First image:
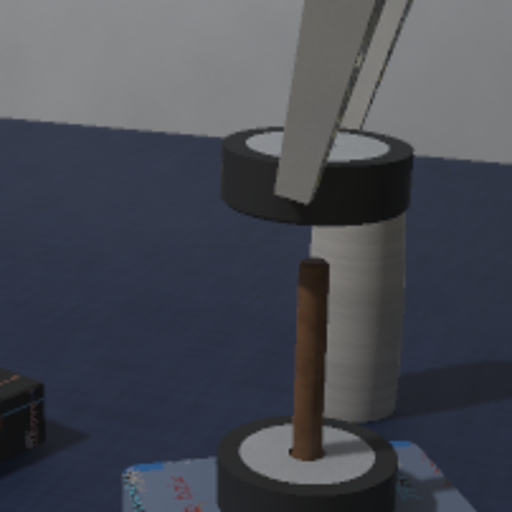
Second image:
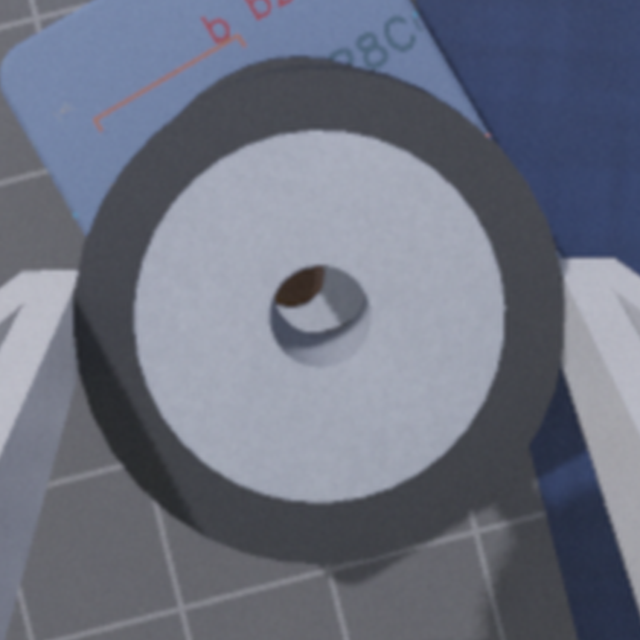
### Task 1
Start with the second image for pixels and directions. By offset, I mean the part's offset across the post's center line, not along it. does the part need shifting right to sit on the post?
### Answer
no
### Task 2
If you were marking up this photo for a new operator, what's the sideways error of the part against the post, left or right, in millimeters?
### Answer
Right, 2.7 mm
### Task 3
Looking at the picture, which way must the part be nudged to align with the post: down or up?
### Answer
Down
